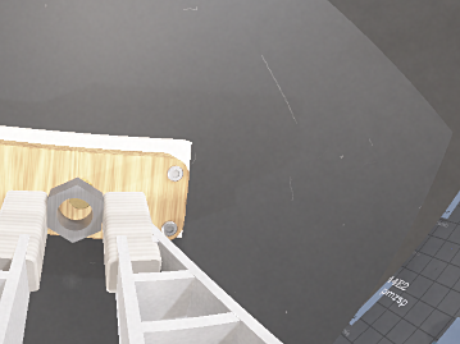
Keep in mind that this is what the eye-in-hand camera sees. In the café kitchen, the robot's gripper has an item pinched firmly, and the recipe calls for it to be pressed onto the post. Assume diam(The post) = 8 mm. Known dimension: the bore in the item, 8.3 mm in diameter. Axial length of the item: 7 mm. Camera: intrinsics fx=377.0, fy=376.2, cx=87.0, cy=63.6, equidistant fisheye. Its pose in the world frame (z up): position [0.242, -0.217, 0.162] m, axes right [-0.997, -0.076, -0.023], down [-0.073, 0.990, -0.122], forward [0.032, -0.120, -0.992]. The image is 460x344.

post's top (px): (80, 197)
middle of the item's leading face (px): (75, 204)
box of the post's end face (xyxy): [68, 186, 92, 209]
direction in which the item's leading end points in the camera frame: [0.00, 0.02, 1.00]
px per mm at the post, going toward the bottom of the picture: 3.0
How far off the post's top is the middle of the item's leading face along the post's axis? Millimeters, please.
Hard to tell when looking along the axis: roughly 23 to 36 mm. A side view would help.
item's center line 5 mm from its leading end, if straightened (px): (74, 209)
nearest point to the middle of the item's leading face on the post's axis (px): (76, 221)
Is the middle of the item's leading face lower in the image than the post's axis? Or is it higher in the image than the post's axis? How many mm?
higher, 4 mm
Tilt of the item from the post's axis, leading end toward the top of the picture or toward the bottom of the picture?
up
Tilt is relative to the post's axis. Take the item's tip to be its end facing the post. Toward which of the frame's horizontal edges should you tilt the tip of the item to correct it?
Toward the bottom edge
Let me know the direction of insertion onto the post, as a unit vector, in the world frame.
[0.00, 0.00, -1.00]
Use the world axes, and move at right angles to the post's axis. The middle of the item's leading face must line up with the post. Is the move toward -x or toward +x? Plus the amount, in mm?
0 mm
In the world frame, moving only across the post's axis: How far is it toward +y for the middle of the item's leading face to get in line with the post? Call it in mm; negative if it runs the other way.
4
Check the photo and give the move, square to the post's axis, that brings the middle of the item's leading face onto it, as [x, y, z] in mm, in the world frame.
[-0.4, 4.5, 0.0]
